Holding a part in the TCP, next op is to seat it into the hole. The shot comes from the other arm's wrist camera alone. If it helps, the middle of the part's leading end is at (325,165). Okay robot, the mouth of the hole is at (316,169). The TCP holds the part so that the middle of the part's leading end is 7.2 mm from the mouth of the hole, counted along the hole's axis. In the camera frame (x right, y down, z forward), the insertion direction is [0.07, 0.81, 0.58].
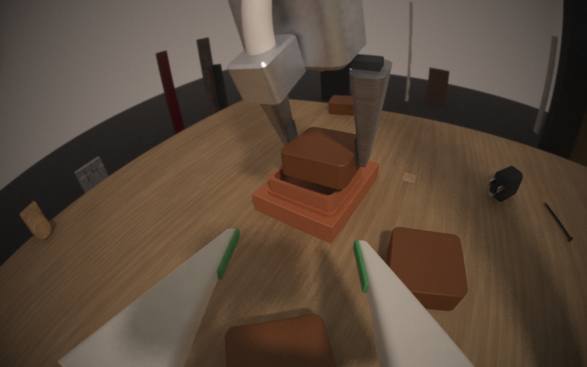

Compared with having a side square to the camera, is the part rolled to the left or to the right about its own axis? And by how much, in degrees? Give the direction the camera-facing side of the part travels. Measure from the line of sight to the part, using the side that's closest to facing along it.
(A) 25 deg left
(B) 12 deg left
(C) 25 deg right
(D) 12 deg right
A
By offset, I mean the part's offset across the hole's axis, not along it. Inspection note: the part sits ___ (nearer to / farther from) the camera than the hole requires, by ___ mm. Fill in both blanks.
Nearer to, 4 mm
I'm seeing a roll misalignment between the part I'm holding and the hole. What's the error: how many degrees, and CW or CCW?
4° CCW
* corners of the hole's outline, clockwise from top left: (271,176), (306,149), (359,163), (329,197)
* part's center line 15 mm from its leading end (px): (325,149)
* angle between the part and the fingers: 15 deg
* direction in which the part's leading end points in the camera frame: [0.07, 0.81, 0.58]
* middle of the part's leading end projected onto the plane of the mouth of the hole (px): (325,172)
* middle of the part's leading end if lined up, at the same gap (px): (316,162)
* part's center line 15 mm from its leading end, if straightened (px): (325,149)
